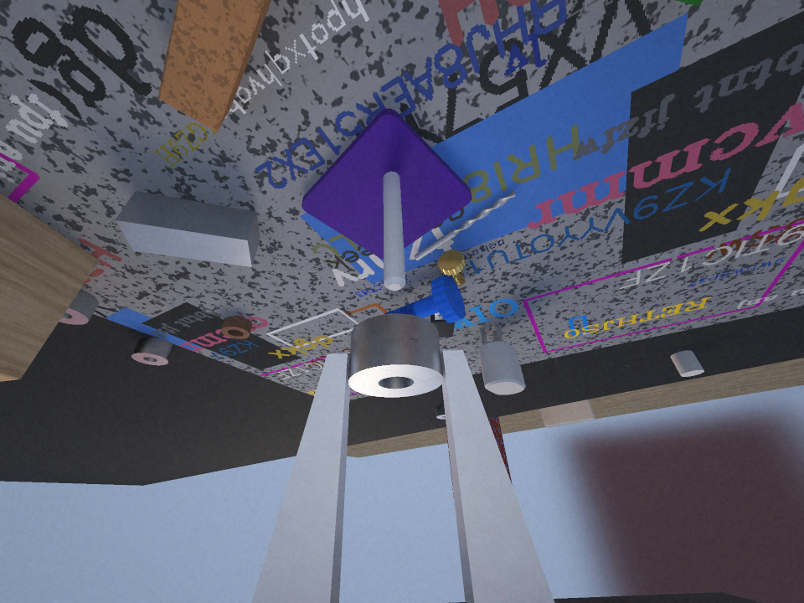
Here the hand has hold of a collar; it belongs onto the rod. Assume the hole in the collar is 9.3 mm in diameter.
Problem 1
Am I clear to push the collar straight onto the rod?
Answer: Yes. It's lined up and straight, so guide it straight on.
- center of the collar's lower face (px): (394, 335)
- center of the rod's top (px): (394, 287)
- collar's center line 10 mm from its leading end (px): (395, 369)
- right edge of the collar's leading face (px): (437, 334)
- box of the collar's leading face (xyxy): [351, 313, 438, 353]
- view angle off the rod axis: 54 deg
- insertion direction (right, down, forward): [-0.03, -0.82, 0.57]
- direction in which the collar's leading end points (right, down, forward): [-0.03, -0.82, 0.56]
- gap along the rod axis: 17.3 mm
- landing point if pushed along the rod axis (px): (393, 286)
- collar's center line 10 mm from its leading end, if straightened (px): (395, 369)
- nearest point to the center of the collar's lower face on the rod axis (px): (396, 336)
